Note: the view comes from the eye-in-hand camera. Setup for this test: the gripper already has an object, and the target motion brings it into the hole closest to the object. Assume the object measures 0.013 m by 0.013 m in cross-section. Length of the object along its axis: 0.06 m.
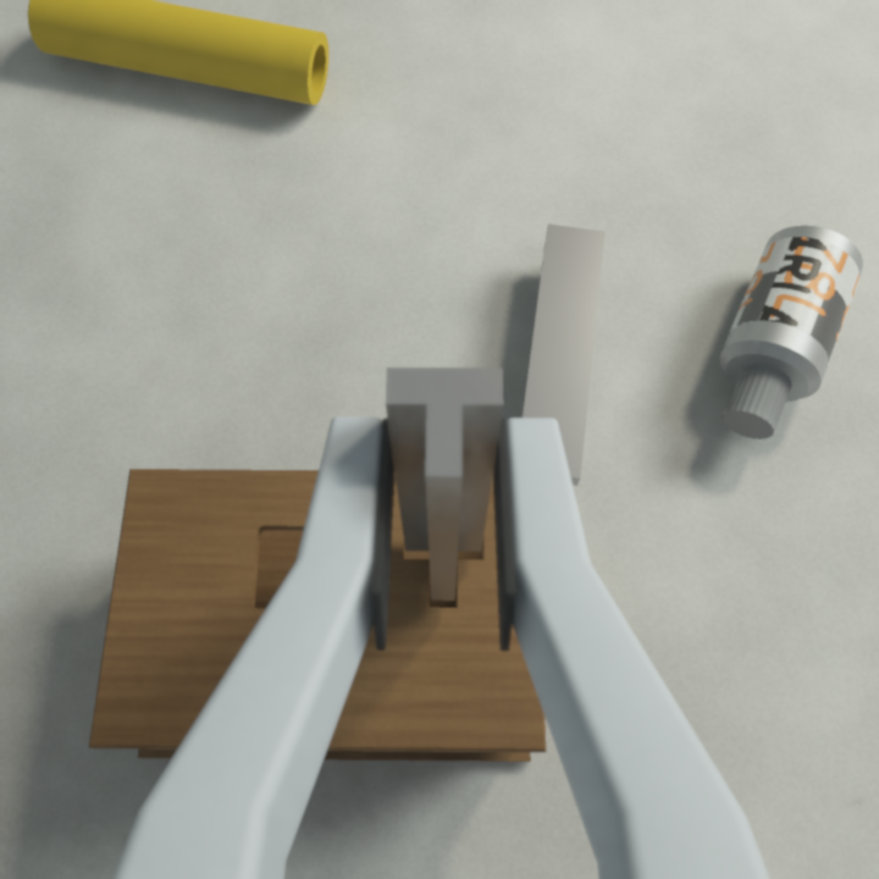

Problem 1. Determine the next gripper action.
It's lined up and straight, so slide it straight in.
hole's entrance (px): [443, 567]
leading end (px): [443, 562]
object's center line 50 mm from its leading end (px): [444, 453]
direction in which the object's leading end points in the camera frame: [0.00, 0.38, 0.92]
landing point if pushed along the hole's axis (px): [443, 568]
